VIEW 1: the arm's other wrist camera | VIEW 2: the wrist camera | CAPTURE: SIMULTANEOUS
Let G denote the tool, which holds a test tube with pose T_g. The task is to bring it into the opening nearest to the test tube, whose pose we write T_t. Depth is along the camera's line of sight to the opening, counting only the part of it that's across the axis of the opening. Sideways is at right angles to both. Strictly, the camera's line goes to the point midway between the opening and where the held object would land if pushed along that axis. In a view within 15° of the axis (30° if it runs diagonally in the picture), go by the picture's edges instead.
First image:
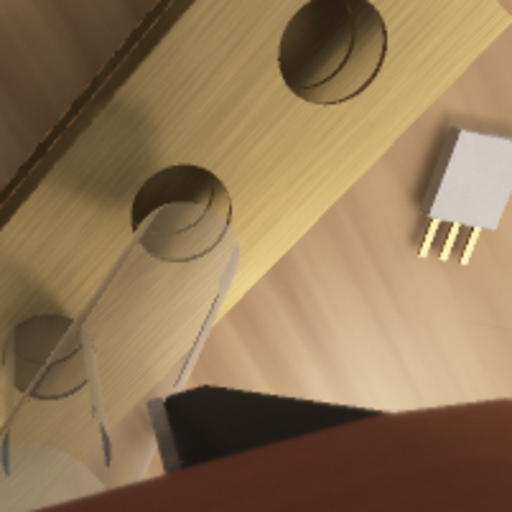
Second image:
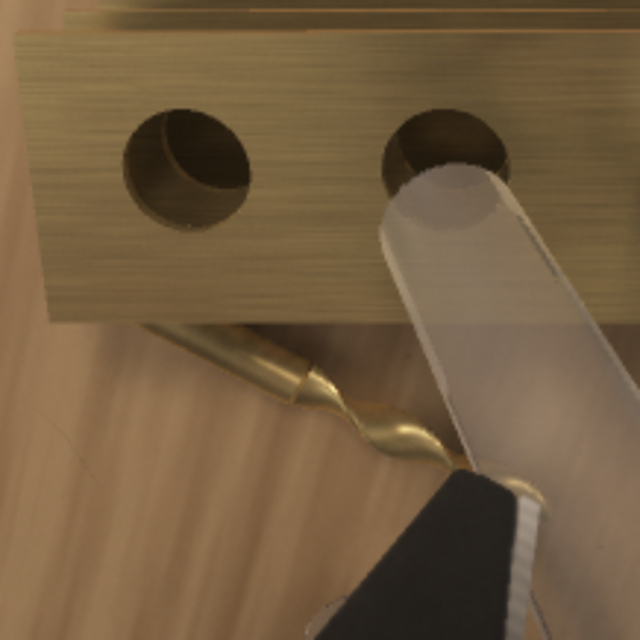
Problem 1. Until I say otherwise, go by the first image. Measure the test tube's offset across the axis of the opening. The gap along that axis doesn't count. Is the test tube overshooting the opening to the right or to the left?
left

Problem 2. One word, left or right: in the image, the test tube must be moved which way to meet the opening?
right

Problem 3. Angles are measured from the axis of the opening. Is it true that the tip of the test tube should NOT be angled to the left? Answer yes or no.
no

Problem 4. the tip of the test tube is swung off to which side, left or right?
right
